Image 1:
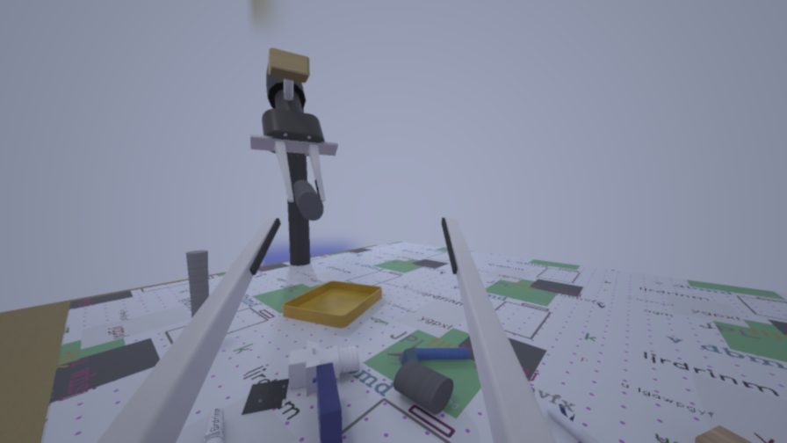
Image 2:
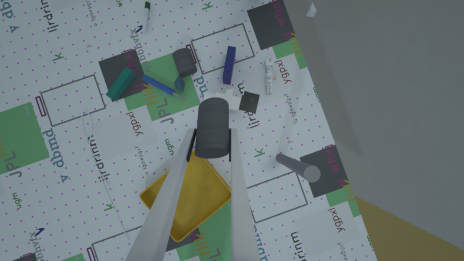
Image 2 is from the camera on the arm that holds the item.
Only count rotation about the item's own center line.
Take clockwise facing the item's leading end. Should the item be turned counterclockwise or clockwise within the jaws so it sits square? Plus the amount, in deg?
Clockwise, 24 degrees
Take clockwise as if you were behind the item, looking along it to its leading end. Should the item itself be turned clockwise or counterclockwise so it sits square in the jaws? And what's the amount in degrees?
Counterclockwise, 24 degrees
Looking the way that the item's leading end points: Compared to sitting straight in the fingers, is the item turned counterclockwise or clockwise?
Clockwise
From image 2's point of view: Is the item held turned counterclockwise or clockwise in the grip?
Clockwise
